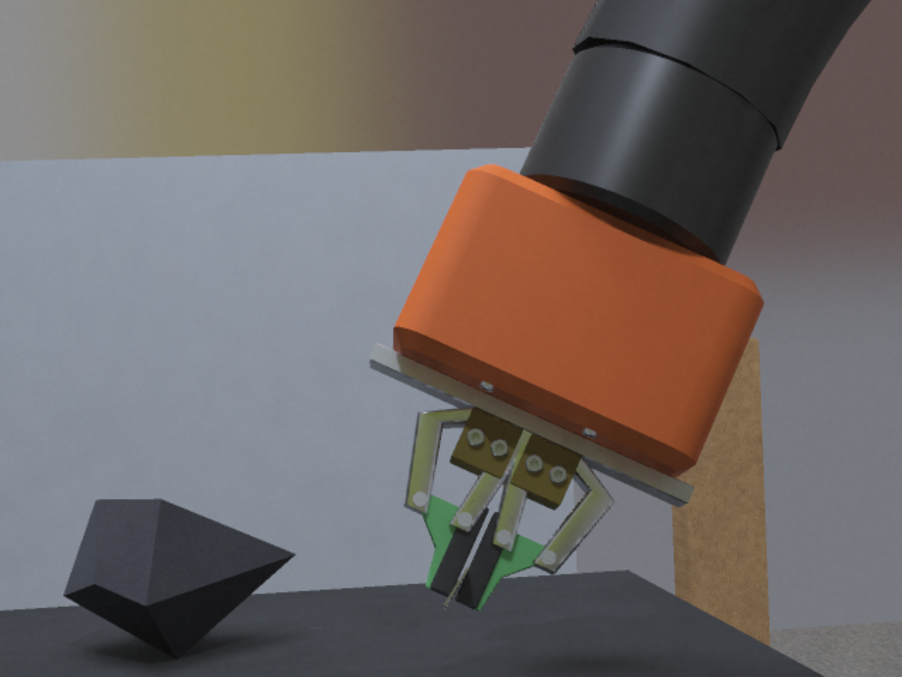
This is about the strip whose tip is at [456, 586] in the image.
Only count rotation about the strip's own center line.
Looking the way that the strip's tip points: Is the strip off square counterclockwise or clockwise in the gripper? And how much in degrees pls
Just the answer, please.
Counterclockwise, 8°
